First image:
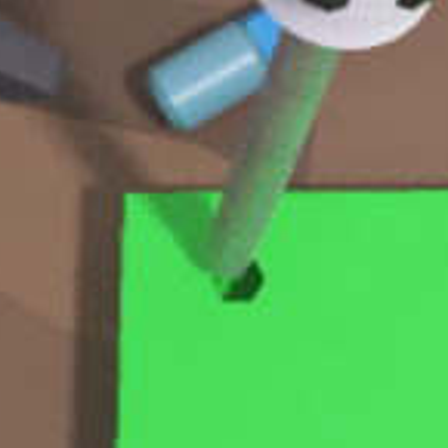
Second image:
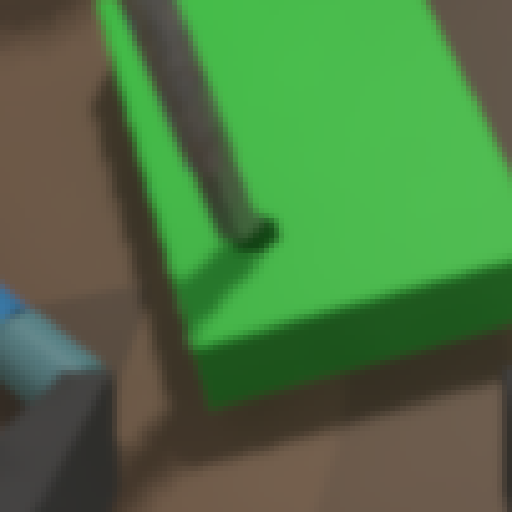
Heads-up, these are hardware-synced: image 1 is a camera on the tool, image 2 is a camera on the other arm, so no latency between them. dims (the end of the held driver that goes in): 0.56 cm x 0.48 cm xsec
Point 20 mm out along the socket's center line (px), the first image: [221, 232]
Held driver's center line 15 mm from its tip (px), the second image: [195, 120]
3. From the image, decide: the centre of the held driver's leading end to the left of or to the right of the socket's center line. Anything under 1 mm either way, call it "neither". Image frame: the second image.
Left
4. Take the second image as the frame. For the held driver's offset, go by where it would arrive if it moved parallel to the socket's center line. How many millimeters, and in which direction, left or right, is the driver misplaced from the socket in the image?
1.6 mm, left
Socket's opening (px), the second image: [254, 234]
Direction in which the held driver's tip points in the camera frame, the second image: [0.26, 0.74, 0.62]
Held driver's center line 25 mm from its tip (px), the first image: [262, 165]
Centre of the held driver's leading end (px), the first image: [227, 256]
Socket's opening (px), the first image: [238, 278]
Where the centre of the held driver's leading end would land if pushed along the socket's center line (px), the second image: [241, 244]
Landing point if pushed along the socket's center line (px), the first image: [230, 263]
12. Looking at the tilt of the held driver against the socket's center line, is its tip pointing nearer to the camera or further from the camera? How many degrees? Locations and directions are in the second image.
Nearer, 12 deg
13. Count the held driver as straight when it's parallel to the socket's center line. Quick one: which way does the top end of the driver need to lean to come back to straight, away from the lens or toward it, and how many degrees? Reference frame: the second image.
Toward the lens, 12°
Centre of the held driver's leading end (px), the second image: [238, 227]
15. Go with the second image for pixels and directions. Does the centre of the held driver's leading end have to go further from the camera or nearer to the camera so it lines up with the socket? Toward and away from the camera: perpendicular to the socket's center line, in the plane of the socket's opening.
Further
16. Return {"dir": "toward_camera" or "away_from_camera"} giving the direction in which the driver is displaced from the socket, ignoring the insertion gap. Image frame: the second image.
{"dir": "toward_camera"}
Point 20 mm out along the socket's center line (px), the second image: [232, 110]
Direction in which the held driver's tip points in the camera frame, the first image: [-0.22, 0.38, 0.90]
